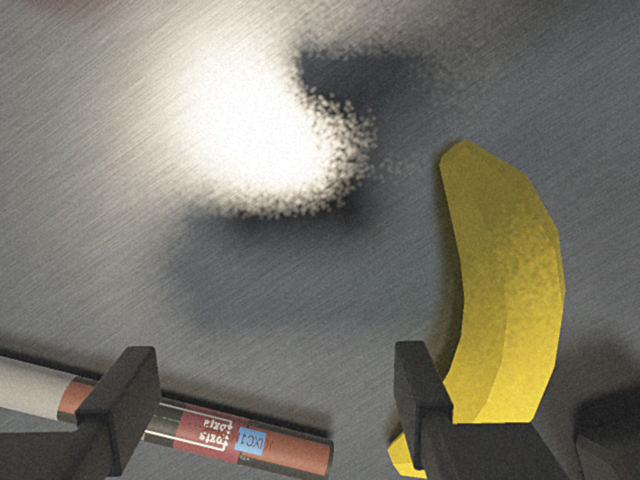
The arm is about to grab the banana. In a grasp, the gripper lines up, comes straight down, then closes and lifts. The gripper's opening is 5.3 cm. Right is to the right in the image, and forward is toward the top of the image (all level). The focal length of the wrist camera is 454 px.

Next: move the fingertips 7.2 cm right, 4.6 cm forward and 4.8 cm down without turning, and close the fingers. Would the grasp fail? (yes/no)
yes
